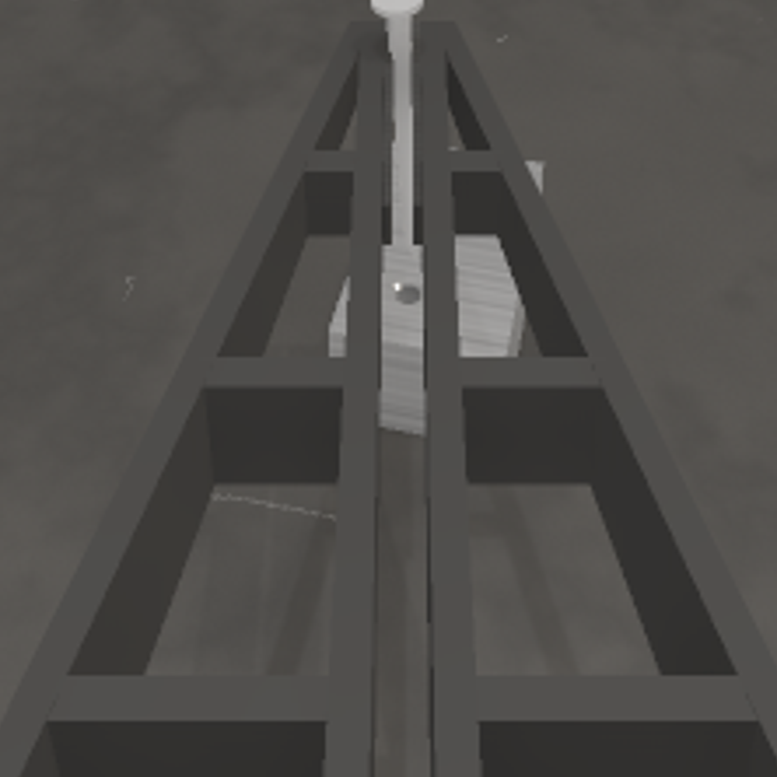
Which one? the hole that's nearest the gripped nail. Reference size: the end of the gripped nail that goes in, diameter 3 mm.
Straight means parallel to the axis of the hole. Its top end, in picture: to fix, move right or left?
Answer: right
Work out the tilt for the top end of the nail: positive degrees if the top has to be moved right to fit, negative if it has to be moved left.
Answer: +3°
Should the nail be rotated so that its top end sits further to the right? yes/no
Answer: yes
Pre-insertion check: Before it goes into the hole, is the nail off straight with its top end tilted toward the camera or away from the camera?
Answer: Its top end is tilted 3° toward the camera.
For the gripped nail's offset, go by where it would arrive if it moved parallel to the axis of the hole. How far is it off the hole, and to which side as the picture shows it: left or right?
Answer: 1 mm to the right
